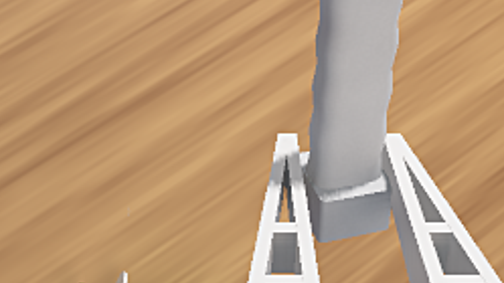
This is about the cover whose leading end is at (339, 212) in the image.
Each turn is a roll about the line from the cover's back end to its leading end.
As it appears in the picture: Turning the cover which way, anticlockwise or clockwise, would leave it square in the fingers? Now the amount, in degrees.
Clockwise, 16 deg

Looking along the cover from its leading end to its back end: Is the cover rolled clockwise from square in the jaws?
Yes

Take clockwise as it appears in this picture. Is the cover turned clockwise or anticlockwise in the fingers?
Anticlockwise

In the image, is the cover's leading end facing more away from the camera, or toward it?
Away
